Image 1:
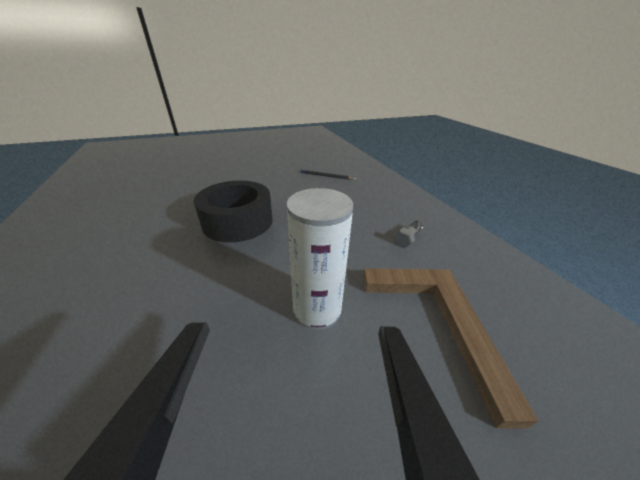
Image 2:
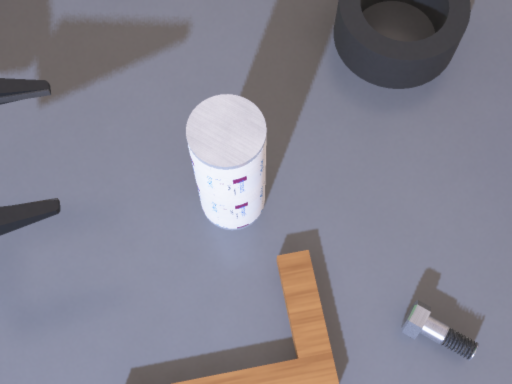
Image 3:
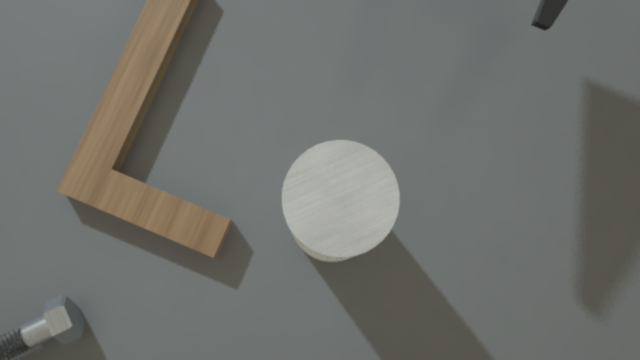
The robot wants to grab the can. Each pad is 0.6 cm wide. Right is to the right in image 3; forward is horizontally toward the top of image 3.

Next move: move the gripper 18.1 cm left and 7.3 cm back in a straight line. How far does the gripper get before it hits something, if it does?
All the way
